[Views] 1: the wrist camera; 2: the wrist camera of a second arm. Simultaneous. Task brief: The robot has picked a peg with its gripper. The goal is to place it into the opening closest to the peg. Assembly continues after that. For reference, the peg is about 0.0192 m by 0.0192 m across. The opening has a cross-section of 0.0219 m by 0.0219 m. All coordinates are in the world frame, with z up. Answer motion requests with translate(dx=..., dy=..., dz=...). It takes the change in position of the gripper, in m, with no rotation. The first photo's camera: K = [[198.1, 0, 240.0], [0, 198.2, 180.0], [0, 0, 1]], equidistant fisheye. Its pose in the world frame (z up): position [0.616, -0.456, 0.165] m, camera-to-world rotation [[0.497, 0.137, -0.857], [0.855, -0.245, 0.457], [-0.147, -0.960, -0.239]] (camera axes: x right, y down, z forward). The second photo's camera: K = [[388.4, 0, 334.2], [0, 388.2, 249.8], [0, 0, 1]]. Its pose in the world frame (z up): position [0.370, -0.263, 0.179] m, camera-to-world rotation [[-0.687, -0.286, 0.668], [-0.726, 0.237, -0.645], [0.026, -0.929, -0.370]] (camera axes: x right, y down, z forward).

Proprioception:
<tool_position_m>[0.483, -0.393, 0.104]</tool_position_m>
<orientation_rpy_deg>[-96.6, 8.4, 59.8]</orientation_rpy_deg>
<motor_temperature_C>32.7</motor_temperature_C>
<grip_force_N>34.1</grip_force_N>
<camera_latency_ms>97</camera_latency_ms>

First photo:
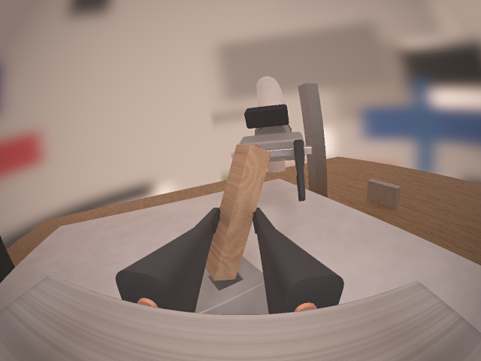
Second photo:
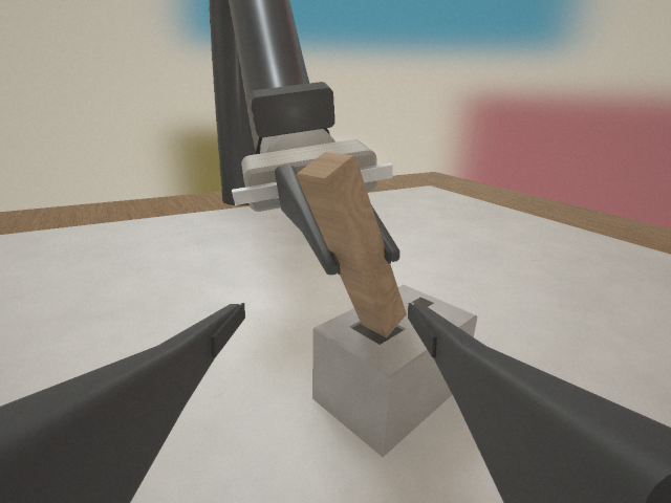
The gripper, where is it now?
[0.483, -0.393, 0.104]
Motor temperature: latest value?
32.7 C
